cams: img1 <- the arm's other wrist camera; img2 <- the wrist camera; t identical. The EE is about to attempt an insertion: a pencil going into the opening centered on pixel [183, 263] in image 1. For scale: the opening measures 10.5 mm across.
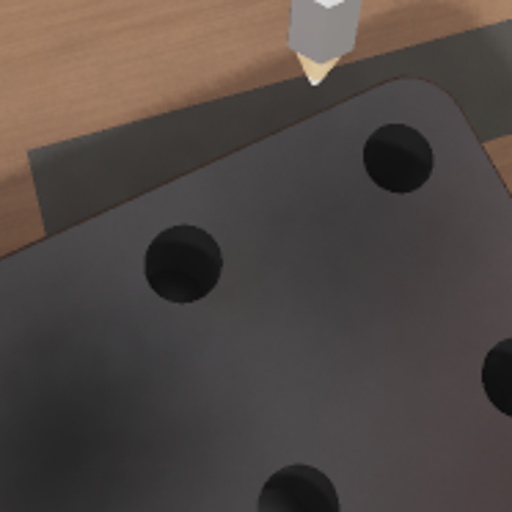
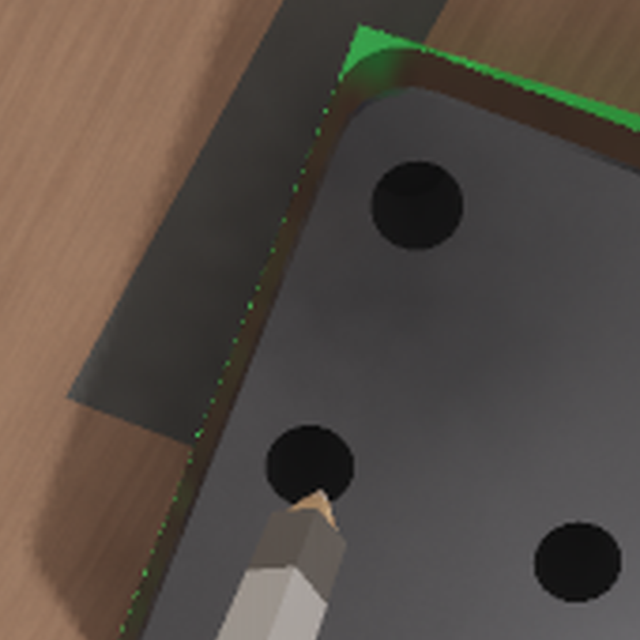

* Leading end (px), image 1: (314, 82)
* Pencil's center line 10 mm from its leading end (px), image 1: (320, 38)
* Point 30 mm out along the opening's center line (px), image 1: (205, 194)
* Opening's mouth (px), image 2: (309, 466)
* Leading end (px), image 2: (321, 494)
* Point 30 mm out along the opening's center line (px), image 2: (306, 586)
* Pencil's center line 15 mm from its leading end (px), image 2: (294, 564)
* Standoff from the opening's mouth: 40.6 mm
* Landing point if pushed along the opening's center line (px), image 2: (322, 345)
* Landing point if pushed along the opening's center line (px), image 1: (266, 191)
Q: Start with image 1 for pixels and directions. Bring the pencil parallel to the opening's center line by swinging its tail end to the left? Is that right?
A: No
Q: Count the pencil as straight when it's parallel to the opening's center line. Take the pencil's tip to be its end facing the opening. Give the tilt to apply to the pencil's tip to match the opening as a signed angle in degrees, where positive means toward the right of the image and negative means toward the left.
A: -7°
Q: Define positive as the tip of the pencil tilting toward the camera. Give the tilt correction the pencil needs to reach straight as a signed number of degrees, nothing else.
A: -4
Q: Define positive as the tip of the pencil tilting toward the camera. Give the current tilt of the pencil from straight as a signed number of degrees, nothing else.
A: 4
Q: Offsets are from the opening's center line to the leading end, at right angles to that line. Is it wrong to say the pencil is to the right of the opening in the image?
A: No
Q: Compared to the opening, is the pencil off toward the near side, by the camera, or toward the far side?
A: Toward the far side, 13.3 mm.
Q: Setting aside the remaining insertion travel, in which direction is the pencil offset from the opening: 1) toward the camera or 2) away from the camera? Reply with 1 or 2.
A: 2
